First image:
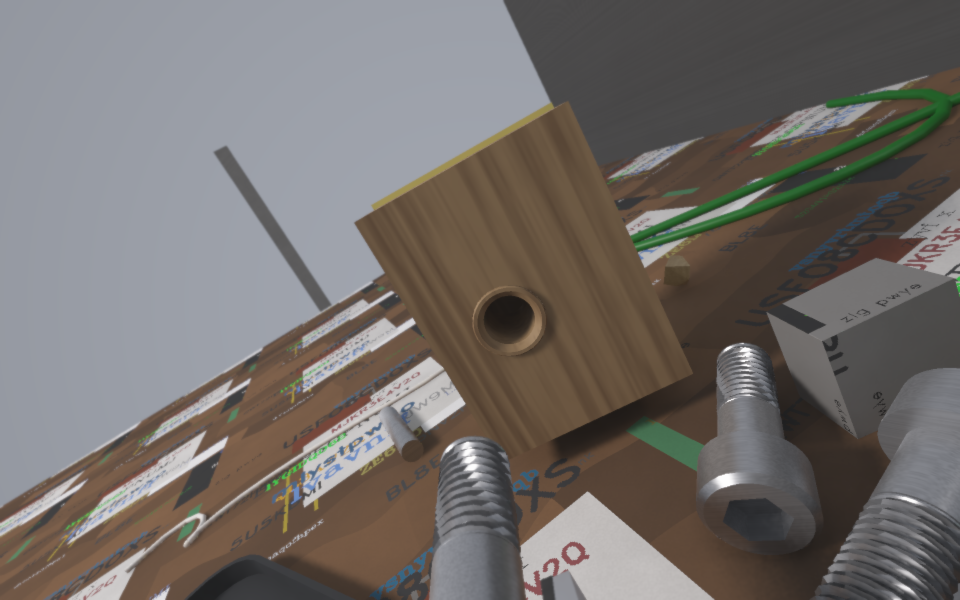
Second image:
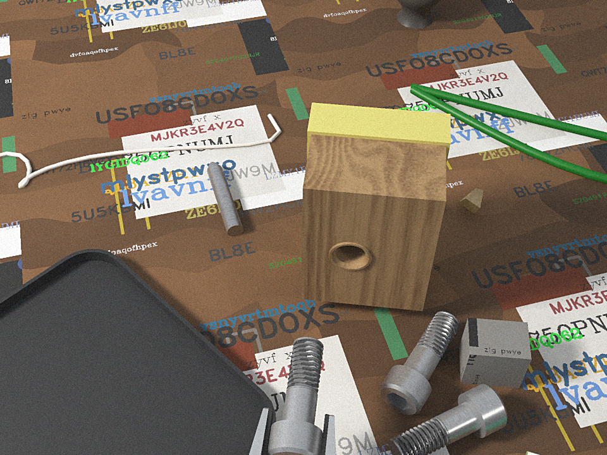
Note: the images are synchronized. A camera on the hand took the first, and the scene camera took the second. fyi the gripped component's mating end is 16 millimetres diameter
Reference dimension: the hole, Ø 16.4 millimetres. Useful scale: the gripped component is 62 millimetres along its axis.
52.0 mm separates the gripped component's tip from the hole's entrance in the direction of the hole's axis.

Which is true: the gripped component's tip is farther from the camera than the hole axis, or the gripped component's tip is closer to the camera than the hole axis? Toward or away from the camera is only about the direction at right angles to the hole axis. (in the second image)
Farther

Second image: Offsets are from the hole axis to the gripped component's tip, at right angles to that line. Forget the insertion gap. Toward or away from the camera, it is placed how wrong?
Too far away from the camera

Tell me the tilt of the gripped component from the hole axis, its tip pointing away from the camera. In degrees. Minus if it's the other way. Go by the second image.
-3

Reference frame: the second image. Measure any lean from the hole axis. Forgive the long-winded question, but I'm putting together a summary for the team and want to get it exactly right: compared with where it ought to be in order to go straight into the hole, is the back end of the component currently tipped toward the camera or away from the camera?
Away
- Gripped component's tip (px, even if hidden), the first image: (474, 463)
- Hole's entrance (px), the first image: (509, 322)
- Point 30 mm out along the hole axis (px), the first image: (517, 361)
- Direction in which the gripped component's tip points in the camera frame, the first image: [-0.02, -0.34, 0.94]
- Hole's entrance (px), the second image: (350, 257)
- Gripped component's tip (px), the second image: (308, 344)
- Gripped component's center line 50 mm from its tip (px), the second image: (296, 437)
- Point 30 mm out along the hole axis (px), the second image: (345, 302)
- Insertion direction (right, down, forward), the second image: [0.11, -0.76, 0.64]
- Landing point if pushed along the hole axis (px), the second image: (319, 263)
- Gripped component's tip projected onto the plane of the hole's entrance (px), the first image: (475, 366)

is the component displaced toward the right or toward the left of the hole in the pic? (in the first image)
toward the left

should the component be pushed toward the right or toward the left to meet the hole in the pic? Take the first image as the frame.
toward the right
